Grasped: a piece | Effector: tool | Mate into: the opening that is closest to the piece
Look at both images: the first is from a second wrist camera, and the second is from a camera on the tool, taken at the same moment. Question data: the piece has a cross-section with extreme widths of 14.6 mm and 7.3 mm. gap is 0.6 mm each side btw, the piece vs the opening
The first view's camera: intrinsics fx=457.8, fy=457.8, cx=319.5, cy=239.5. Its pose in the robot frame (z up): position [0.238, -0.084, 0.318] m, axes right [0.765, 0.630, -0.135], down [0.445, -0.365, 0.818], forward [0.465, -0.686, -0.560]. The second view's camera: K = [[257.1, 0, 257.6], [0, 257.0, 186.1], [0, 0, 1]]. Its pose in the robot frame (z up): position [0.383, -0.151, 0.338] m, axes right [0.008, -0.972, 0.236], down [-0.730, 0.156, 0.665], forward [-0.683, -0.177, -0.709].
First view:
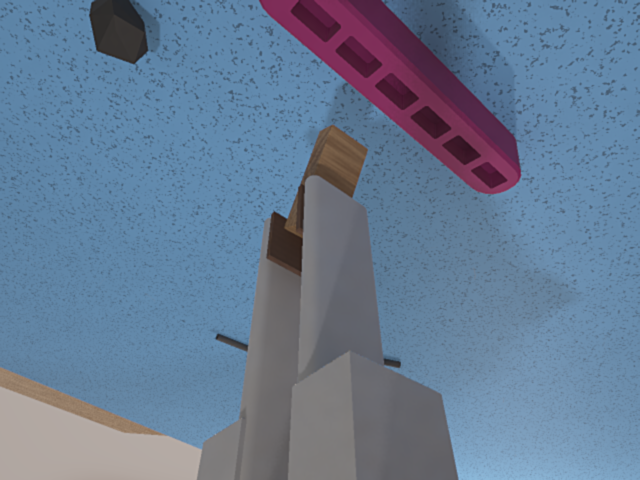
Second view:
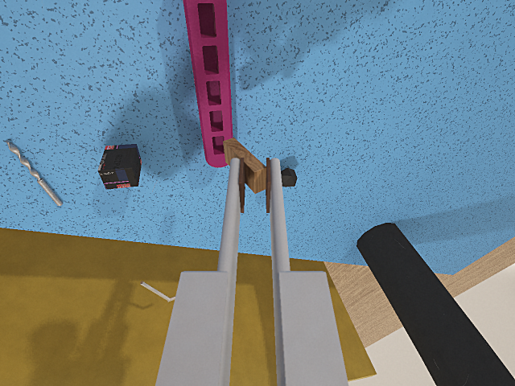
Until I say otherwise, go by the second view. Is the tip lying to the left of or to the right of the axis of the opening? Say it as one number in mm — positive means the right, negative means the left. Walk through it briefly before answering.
Tip at (229, 149), opening at (216, 121)
Gap along the axis ≈ 37.7 mm
Pushed straight in, it lands at (221, 119)
Its miss has a component of 5.0 px to the right
Scale that way ≈ 1.45 px/mm
Offset = 5.0 / 1.45 = 3.4 mm
So: 3.4

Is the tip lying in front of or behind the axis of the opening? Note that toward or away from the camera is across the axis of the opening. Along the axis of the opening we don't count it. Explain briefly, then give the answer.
The second view: tip at (229, 149), opening at (216, 121)
The first view: tip at (344, 140), opening at (358, 57)
Let g be the gap along the axis, d the offset away from the second view's camera, and s the offset to the right in the second view
s ≈ 3.5 mm
In the second view it looks 17.3 mm out along the axis: 0.48 g + 0.88 d - 0.02 s = 17.3
In the first view it looks 23.9 mm out along the axis: 0.56 g - 0.39 d + 0.73 s = 23.9
Solving: g = 37.6 mm, d = -0.8 mm
So: In front

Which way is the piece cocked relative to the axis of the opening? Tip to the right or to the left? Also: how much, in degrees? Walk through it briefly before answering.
Tip at (229, 149)
30 mm back along its center line: (257, 177)
If it were straight, that would be at (239, 183)
The difference has a component of 19.1 px to the right
At about 1.97 px/mm, that's 19.1 / 1.97 = 9.7 mm
Its tail end leans asin(9.7 / 30) = 19° that way, so its tip points to the left
So: 19° left

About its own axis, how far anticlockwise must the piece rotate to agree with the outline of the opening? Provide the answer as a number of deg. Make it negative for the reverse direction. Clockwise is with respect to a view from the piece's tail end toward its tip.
-2
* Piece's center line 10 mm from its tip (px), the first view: (334, 167)
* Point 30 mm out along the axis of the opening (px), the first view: (350, 115)
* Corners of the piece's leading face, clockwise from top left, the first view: (319, 130), (332, 123), (368, 149), (354, 154)
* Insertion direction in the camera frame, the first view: [0.14, -0.82, 0.56]
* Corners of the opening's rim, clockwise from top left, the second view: (209, 111), (221, 110), (223, 130), (211, 132)
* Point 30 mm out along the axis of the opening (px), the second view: (222, 145)
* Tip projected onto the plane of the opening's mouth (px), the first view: (355, 66)
